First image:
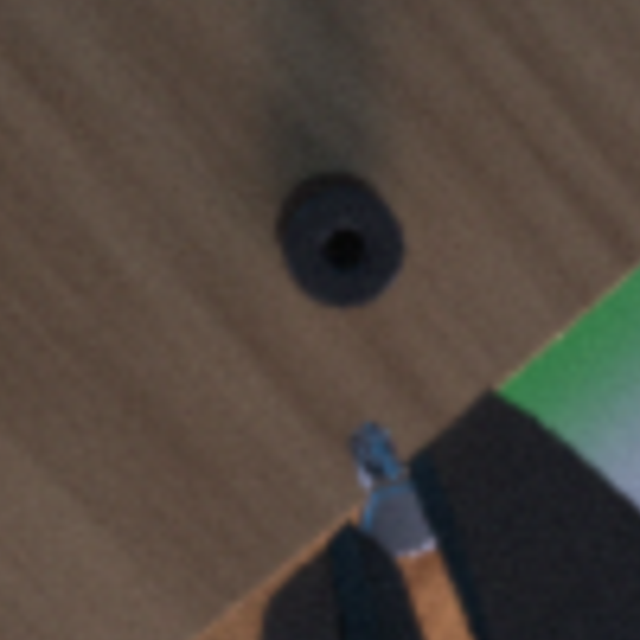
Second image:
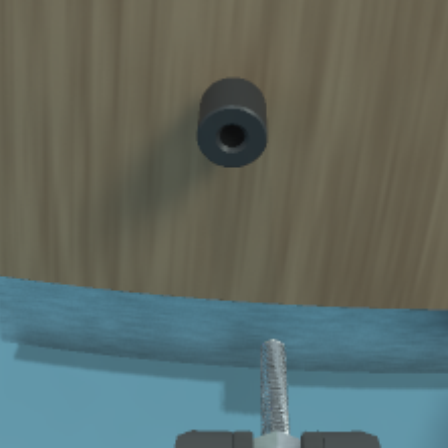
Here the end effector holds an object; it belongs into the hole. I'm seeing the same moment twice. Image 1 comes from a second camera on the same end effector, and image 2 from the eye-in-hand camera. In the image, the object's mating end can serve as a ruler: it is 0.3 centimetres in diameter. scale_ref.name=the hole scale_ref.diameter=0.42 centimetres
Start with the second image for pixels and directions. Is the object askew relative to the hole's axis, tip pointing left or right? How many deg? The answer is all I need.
0°
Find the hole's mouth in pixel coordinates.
(232, 138)
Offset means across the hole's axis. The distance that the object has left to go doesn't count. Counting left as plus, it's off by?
-5.4 mm
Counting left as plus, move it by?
5.4 mm
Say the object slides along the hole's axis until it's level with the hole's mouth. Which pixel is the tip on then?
(264, 139)
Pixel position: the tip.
(272, 348)
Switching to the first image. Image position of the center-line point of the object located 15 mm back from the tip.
(395, 507)
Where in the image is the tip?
(368, 441)
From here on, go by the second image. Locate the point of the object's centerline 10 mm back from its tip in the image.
(274, 409)
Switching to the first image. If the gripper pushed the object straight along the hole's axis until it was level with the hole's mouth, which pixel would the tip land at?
(306, 288)
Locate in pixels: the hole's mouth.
(345, 250)
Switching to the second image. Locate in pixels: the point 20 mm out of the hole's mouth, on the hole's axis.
(230, 201)
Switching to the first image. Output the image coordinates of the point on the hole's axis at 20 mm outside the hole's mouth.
(369, 293)
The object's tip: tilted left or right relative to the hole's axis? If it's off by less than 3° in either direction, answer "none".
none
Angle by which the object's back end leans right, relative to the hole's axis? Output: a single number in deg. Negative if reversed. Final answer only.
0
